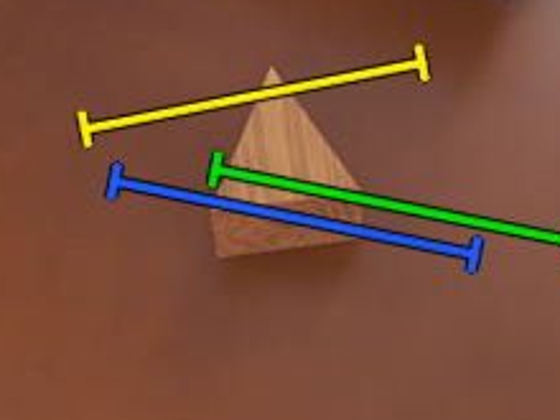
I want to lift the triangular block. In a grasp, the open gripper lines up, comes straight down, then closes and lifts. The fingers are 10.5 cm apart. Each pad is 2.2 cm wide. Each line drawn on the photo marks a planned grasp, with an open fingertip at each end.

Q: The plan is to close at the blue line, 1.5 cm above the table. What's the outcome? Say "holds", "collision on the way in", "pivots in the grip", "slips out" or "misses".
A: holds
